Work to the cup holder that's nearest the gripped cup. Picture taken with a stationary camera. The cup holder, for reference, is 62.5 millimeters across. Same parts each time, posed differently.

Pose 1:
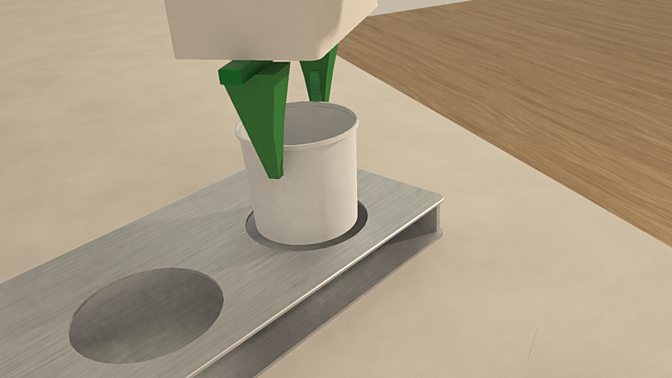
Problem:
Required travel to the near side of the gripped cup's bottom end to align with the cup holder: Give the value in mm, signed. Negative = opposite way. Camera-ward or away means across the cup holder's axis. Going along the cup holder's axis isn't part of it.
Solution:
0.0
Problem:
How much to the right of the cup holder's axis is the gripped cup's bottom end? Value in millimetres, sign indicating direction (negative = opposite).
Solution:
0.0
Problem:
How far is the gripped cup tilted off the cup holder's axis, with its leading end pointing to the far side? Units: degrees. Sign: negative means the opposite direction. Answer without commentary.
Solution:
0.0
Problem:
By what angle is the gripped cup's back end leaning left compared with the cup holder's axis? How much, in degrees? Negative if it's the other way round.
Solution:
0.0

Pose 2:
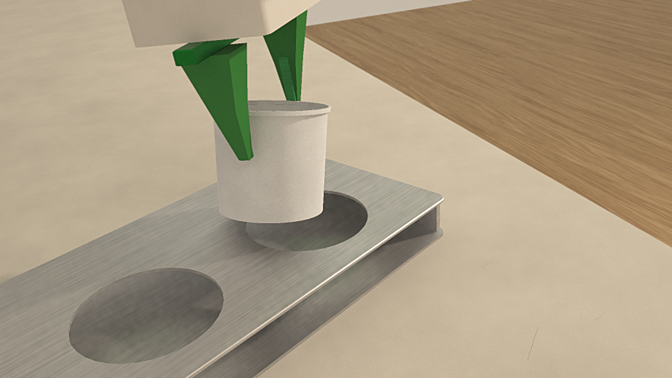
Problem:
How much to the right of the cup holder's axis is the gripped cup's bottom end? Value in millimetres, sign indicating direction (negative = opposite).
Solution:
-17.2
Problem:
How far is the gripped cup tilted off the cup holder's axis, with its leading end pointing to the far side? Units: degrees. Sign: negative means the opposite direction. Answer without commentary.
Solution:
-13.4
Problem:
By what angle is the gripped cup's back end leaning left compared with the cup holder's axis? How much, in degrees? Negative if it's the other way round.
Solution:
-6.5

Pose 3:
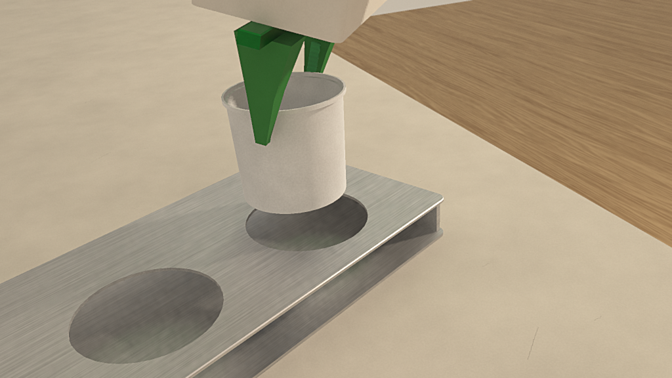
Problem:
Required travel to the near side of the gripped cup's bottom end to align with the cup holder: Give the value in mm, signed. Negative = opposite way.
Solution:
5.5
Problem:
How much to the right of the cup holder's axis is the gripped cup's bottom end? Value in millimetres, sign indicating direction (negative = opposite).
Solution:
-4.2
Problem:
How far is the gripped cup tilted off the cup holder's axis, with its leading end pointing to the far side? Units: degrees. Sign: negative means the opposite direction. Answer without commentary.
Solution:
-0.1
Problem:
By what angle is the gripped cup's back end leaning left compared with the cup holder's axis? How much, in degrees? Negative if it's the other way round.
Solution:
0.3

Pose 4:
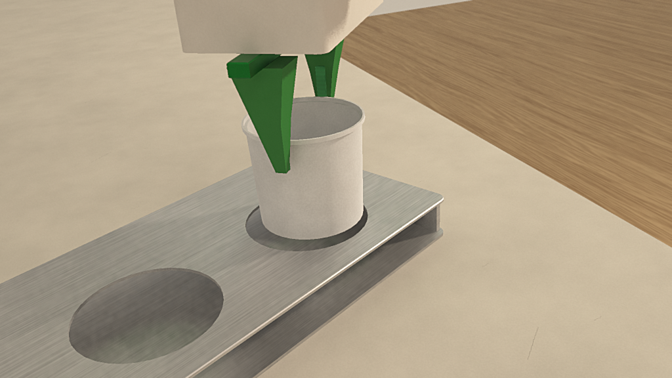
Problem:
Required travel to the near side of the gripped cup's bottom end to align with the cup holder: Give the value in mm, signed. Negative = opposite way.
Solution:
1.4
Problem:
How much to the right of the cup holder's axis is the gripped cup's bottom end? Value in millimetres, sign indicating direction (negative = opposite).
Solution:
3.2
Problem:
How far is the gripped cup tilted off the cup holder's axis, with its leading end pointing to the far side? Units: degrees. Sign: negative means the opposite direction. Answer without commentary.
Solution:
0.0
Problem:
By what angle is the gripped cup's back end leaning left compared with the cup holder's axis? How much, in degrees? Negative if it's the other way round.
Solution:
0.0

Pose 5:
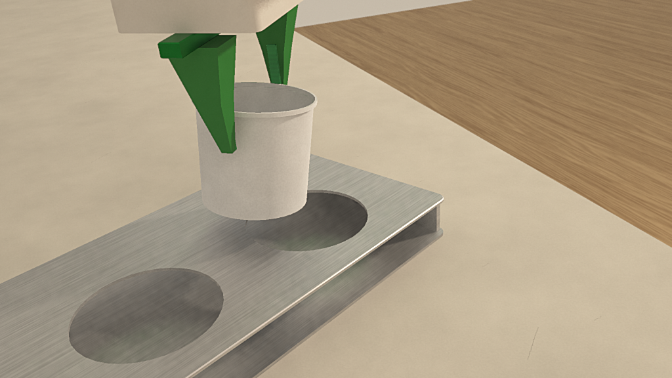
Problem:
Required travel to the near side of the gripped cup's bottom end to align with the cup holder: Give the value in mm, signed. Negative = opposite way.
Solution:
3.6
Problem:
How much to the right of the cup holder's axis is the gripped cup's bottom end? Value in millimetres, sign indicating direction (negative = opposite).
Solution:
-24.7
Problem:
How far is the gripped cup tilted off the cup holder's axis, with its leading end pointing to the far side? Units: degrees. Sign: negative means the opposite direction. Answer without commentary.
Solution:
-3.5
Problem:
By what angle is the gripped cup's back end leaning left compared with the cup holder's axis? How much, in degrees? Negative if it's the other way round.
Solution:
-7.4

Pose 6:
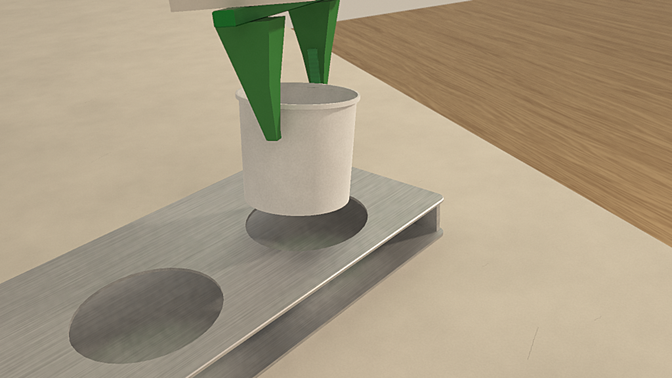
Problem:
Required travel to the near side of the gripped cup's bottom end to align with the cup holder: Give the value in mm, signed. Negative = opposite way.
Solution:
-1.5
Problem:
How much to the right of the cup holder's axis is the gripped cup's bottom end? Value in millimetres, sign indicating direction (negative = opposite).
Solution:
-3.7
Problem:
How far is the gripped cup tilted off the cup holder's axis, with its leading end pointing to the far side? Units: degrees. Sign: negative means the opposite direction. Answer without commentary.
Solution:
-7.4
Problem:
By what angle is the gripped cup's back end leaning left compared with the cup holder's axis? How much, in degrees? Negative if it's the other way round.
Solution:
-6.3

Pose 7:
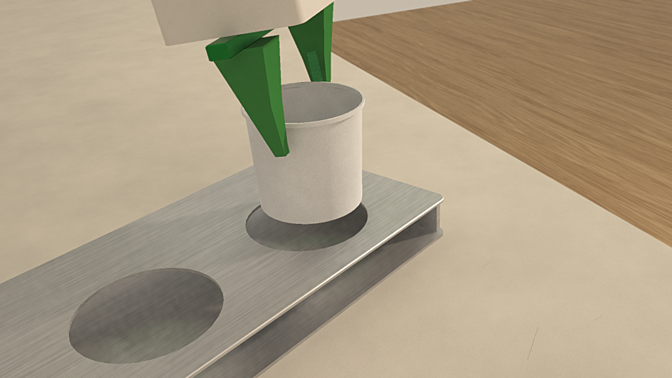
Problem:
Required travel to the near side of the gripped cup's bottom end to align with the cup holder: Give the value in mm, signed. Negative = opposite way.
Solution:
4.6
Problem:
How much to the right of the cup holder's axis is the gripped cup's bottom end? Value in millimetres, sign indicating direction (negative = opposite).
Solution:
3.4
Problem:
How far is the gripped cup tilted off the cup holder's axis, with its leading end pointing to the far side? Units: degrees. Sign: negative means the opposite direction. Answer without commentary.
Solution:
0.6
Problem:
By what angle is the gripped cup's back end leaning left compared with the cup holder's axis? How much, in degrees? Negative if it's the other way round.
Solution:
-0.4

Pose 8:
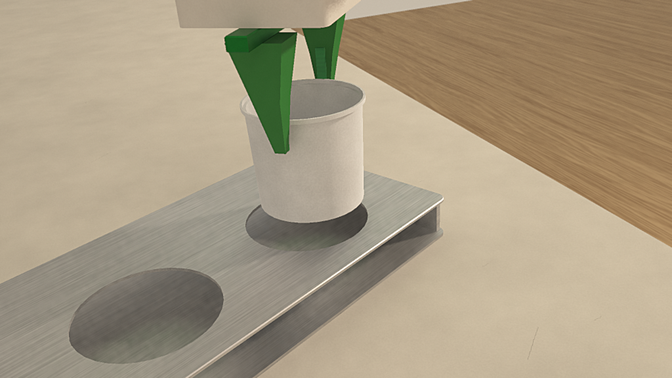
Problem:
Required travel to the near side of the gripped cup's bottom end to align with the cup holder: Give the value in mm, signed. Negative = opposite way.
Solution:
0.7
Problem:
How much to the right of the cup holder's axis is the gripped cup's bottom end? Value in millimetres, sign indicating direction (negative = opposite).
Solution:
3.9
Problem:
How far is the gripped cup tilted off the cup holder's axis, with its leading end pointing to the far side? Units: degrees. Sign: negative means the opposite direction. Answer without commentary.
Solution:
0.0
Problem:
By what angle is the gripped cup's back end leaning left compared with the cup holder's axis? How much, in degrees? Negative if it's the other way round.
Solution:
0.1
